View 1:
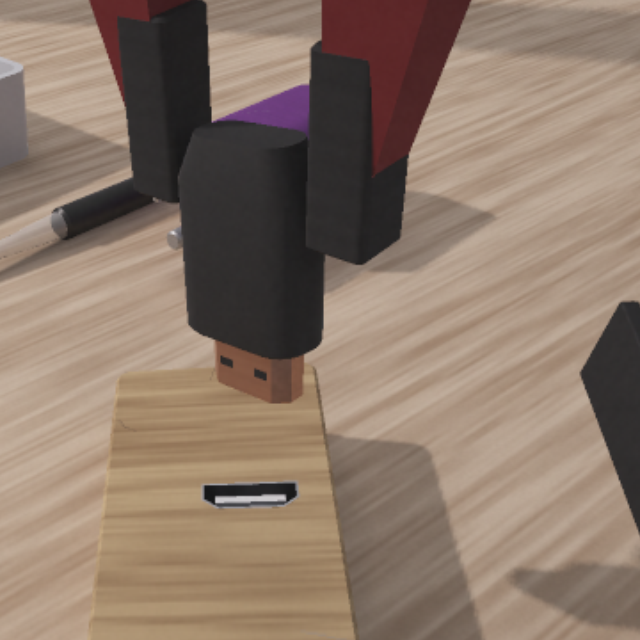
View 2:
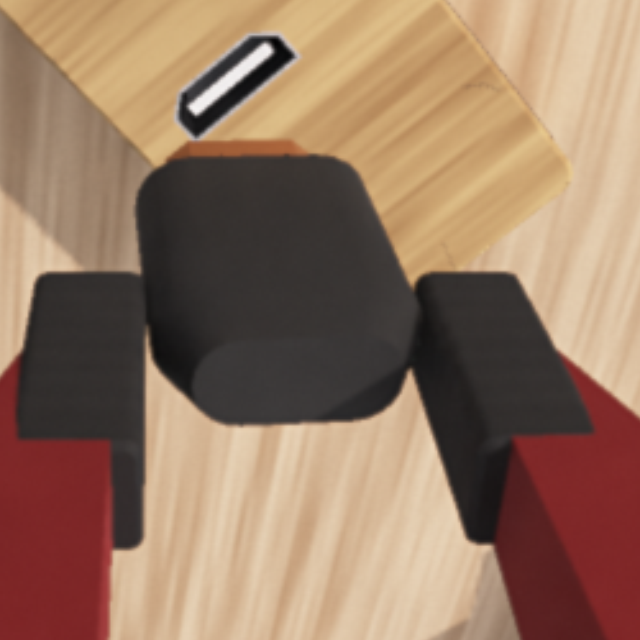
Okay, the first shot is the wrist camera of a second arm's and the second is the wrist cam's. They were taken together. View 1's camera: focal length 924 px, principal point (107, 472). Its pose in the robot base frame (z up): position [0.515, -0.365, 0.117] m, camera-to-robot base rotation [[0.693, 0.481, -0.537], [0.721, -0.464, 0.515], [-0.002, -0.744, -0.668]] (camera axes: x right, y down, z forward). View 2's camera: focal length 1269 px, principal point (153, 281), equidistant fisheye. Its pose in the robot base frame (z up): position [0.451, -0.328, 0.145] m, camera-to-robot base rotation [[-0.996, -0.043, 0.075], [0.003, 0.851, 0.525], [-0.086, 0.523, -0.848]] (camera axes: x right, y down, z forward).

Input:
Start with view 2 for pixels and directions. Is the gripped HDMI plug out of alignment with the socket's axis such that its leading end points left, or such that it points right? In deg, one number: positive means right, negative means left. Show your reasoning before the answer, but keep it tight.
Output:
Leading end at (238, 160)
30 mm back along its center line: (287, 334)
If it were straight, that would be at (263, 312)
The difference has a component of 20.2 px right
At about 13.51 px/mm, that's 20.2 / 13.51 = 1.5 mm
Its tail end leans asin(1.5 / 30) = 3° that way, so its leading end points left
Answer: -3
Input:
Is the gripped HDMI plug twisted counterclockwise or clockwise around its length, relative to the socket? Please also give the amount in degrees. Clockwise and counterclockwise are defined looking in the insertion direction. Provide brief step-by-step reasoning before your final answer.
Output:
Across its leading end, its midline runs from (165, 162) to (311, 159)
Matched to the socket, that would run from (183, 205) to (295, 114)
So it's rolled about 42° clockwise
Answer: clockwise, 42 deg
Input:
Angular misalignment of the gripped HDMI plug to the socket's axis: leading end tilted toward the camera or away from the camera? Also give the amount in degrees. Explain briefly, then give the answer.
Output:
Leading end at (238, 160)
30 mm back along its center line: (287, 334)
If it were straight, that would be at (263, 312)
The difference has a component of 26.7 px away from the camera
At about 11.76 px/mm, that's 26.7 / 11.76 = 2.3 mm
Its tail end leans asin(2.3 / 30) = 4° that way, so its leading end points toward the camera
Answer: toward, 4 deg
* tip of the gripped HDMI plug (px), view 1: (254, 387)
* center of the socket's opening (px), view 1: (250, 495)
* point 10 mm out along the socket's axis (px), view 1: (249, 447)
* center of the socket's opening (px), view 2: (230, 81)
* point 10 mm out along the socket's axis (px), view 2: (236, 112)
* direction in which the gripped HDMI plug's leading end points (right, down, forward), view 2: [-0.06, -0.51, 0.86]
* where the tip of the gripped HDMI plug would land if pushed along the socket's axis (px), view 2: (226, 90)
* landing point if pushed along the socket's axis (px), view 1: (256, 493)
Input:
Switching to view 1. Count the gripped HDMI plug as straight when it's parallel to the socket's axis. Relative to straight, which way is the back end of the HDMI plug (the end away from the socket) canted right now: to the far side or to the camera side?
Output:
Far side
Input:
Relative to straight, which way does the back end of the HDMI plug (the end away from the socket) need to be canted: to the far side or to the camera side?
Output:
Camera side
